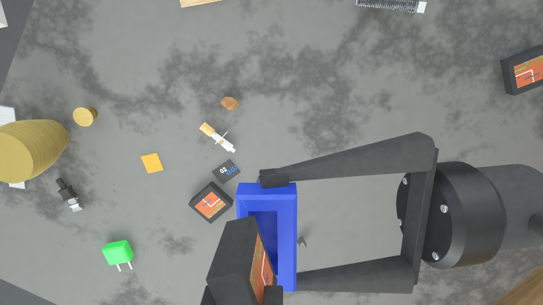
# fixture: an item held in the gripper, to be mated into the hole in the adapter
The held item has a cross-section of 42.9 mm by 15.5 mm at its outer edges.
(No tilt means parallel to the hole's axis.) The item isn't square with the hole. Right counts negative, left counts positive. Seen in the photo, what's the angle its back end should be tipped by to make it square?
-2°
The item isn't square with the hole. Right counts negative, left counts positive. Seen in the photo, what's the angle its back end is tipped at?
2°
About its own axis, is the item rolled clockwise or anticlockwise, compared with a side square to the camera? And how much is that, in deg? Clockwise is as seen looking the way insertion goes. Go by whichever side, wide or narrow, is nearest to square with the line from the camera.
anticlockwise, 27°
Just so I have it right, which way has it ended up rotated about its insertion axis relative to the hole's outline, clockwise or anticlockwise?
Anticlockwise
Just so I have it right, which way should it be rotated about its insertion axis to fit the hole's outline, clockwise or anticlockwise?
Clockwise
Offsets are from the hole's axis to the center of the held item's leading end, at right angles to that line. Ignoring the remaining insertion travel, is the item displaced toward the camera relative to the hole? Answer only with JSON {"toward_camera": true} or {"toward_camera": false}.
{"toward_camera": true}
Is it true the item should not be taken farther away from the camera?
No
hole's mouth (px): [263, 244]
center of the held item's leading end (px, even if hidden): [252, 250]
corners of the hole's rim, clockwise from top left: [247, 211], [277, 211], [278, 275], [251, 275]
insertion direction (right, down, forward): [0.02, -0.33, 0.94]
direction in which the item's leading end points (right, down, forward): [0.06, -0.33, 0.94]
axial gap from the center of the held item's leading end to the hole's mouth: 9.7 mm
